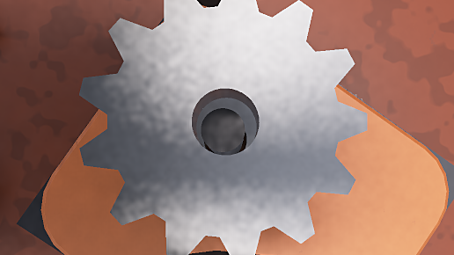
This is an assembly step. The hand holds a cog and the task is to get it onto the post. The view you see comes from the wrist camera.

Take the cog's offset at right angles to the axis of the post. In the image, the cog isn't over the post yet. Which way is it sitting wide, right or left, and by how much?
Right, 1 mm
